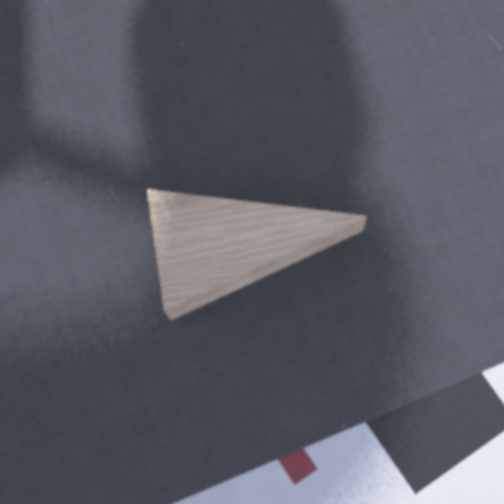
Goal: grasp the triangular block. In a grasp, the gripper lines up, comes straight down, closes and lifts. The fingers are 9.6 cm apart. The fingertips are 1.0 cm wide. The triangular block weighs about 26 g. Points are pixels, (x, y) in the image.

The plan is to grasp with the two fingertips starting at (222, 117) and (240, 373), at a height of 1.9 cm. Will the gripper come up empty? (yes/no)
no
